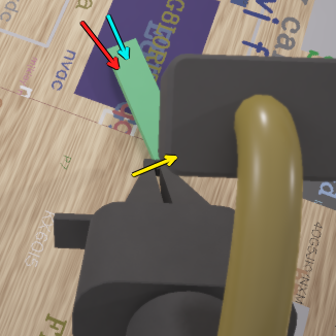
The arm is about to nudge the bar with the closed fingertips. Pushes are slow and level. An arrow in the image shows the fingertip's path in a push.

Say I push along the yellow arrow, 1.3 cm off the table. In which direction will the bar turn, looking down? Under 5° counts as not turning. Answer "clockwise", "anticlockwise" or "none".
anticlockwise
